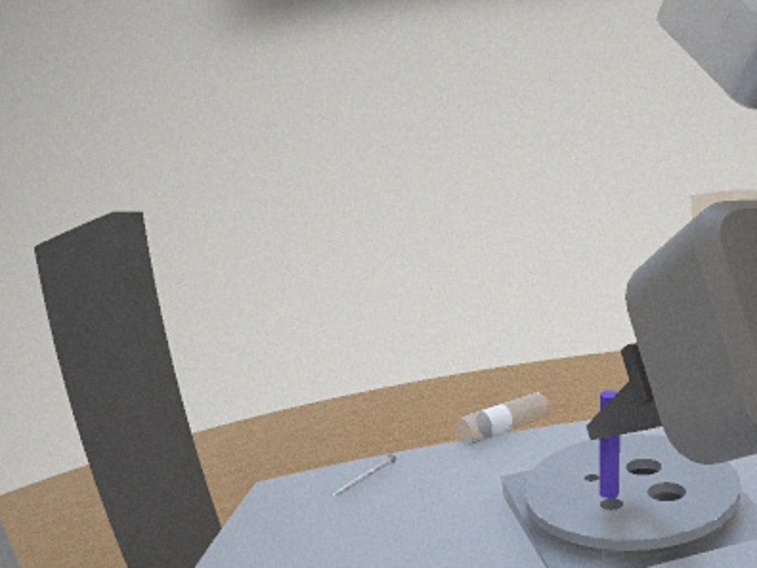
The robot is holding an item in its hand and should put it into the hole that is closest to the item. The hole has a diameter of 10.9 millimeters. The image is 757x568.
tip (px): (609, 494)
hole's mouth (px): (611, 504)
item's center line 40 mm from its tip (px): (610, 413)
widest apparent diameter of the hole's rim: 23 px
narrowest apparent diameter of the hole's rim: 12 px
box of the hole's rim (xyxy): [599, 498, 623, 510]
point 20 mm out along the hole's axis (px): (609, 465)
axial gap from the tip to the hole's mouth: 0.4 cm
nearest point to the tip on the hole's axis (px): (611, 496)
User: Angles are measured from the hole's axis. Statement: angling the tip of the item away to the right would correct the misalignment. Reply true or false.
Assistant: true
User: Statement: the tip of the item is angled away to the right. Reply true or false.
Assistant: false
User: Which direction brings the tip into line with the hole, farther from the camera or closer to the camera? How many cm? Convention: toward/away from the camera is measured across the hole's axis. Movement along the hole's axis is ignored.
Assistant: closer, 0.2 cm
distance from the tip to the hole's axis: 0.2 cm
